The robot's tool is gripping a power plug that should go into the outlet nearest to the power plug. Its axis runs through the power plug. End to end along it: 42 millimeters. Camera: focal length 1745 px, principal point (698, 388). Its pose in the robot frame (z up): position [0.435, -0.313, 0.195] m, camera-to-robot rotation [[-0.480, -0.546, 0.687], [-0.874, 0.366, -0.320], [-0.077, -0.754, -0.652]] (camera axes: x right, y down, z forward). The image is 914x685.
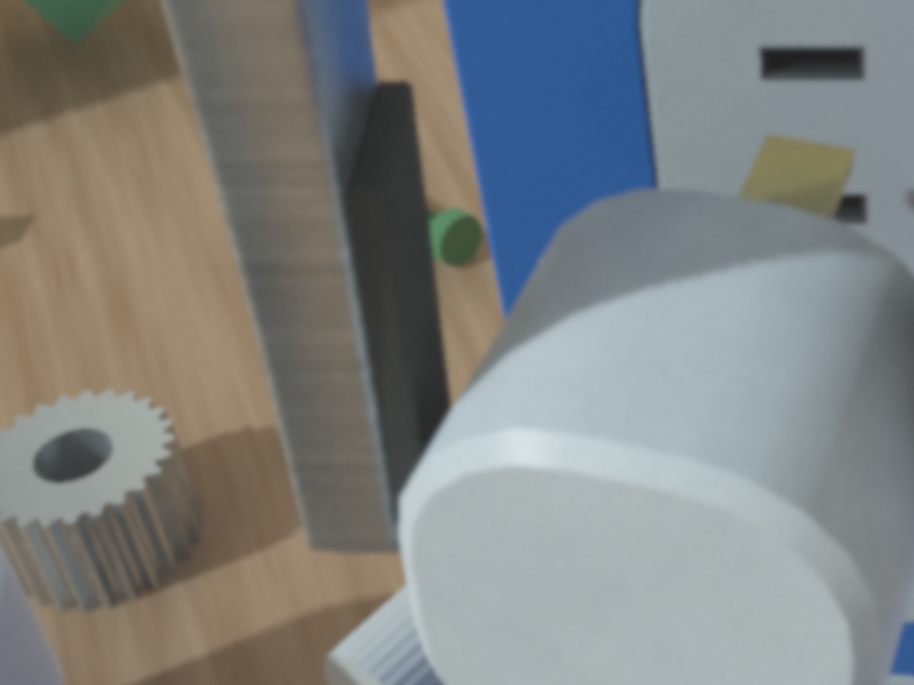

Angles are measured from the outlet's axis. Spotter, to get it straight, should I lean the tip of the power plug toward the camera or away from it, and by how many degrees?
Away from the camera, 2°
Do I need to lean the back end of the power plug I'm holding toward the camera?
Yes.
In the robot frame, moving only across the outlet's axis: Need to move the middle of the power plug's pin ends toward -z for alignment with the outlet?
No
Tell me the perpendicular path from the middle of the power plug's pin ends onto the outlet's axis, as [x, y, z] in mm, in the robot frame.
[-0.1, -0.1, 3.1]
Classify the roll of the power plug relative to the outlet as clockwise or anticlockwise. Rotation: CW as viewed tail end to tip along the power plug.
Clockwise
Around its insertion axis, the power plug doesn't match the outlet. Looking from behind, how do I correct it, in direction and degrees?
Counter-clockwise by 4°
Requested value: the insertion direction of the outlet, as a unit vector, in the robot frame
[0.81, -0.59, 0.00]
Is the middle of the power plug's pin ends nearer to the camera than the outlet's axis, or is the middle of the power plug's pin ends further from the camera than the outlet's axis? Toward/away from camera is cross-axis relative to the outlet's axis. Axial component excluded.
Further
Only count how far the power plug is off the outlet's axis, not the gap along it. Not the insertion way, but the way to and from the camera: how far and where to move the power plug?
3 mm closer to the camera
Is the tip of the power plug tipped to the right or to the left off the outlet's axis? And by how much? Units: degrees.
9° right
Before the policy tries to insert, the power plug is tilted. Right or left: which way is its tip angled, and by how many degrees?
Right, 9 degrees
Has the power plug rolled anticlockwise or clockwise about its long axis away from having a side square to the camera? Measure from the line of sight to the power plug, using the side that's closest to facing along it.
Anticlockwise
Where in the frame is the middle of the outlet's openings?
(815, 138)
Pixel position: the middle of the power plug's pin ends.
(808, 219)
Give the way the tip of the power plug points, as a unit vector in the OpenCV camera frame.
[0.29, -0.65, 0.70]
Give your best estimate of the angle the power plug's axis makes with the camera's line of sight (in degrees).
39
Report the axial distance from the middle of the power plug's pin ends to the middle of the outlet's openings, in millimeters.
6
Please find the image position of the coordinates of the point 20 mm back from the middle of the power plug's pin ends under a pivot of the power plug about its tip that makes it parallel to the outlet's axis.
(783, 401)
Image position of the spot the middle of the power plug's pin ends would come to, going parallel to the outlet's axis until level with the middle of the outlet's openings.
(814, 173)
